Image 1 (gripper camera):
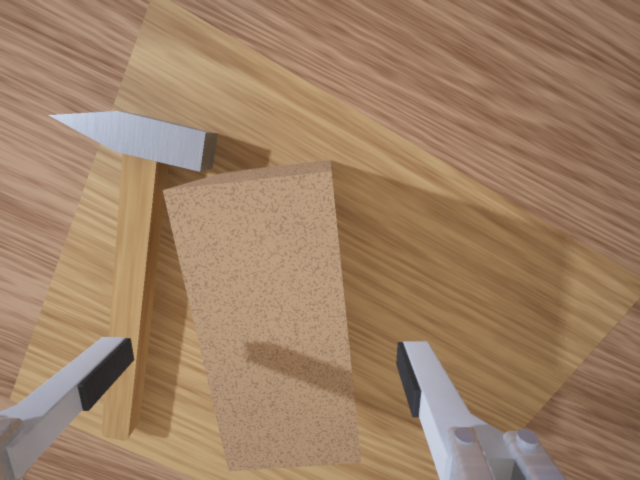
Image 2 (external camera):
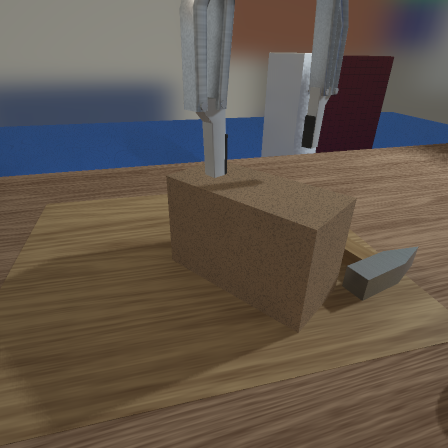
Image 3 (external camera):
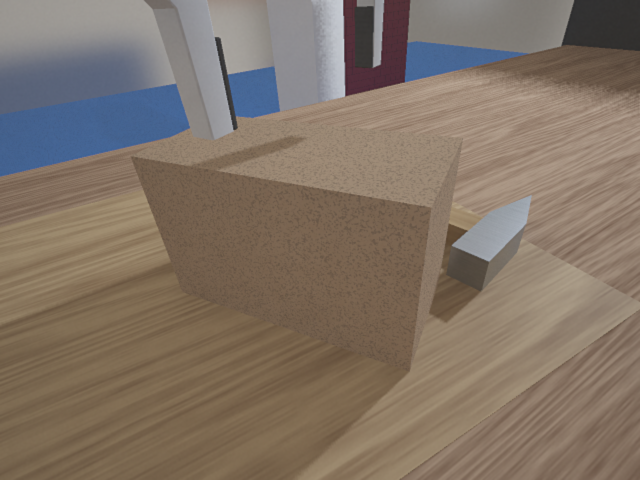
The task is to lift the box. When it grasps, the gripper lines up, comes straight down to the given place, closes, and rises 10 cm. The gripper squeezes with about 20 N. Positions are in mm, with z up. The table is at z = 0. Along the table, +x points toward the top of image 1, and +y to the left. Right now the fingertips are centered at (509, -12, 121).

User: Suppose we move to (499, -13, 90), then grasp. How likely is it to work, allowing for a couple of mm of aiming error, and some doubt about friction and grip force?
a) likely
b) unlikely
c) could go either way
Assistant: a

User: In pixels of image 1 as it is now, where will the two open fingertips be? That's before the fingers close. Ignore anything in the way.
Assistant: (173, 328) and (384, 331)

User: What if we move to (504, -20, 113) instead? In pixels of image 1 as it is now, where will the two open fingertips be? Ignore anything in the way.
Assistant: (165, 346) and (411, 350)

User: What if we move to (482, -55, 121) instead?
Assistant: (248, 409) and (501, 414)

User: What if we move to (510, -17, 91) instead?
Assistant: (179, 310) and (395, 312)

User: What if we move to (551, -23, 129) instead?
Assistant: (137, 249) and (444, 252)
